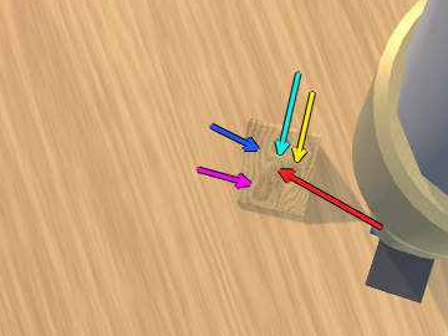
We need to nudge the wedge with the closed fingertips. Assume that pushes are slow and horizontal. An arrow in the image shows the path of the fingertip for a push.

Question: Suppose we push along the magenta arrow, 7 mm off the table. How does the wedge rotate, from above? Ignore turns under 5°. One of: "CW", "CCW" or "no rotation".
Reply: CCW
